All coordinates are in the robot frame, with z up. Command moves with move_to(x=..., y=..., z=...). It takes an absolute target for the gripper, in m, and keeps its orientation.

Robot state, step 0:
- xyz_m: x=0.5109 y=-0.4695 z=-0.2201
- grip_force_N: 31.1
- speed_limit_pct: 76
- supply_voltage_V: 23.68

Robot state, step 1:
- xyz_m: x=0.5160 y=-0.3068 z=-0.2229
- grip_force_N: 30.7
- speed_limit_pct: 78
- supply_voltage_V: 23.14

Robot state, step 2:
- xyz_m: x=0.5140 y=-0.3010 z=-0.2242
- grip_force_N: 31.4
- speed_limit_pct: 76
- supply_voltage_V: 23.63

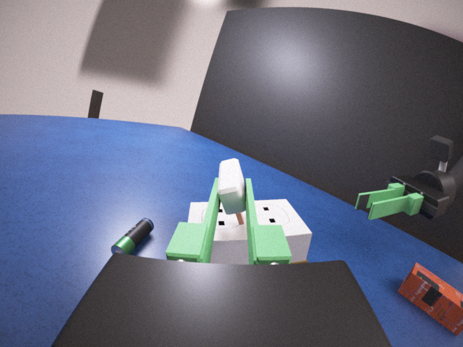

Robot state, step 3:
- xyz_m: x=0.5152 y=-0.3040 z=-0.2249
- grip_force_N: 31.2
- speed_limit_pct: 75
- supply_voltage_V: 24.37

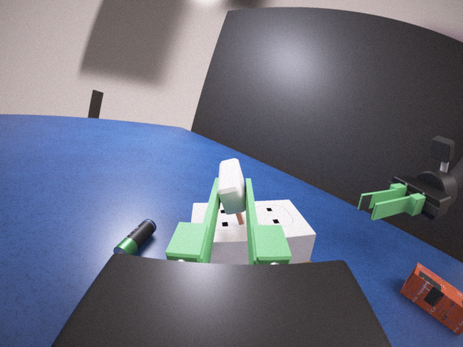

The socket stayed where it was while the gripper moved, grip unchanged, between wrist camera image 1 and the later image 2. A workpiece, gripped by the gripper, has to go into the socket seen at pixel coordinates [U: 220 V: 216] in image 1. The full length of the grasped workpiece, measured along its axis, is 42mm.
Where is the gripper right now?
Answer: x=0.5152 y=-0.3040 z=-0.2249
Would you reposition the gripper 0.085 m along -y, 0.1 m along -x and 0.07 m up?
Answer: move_to(x=0.4152, y=-0.3890, z=-0.1549)
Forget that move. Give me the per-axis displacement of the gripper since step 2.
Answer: x=0.0012 y=-0.0030 z=-0.0007
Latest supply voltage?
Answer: 24.37 V
